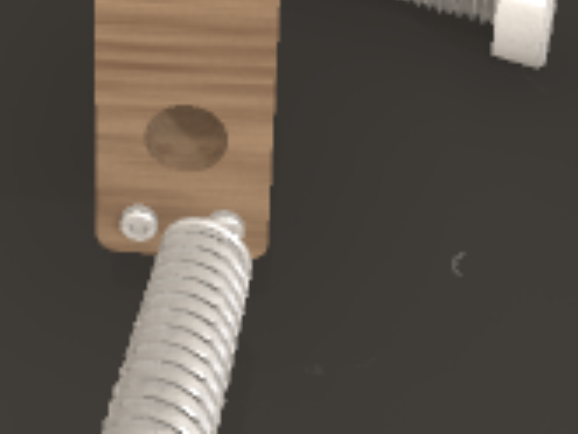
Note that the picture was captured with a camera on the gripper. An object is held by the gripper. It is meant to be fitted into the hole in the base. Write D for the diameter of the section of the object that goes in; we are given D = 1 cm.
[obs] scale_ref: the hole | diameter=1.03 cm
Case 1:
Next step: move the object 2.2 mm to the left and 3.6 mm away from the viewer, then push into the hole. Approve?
Not yet. Tilt the object's rear end 13 deg to the right and 2 deg away from the viewer, pivoting on its tip. Then make that move, and slide it straight in.

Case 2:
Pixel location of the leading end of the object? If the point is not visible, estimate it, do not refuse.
(207,253)

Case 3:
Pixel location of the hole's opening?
(186,138)

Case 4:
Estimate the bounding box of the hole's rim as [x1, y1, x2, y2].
[144, 105, 227, 171]

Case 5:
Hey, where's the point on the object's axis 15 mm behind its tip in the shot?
(173,379)

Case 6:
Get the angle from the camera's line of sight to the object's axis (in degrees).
47 deg

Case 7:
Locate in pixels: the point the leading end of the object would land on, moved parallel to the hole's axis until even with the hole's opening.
(203,115)
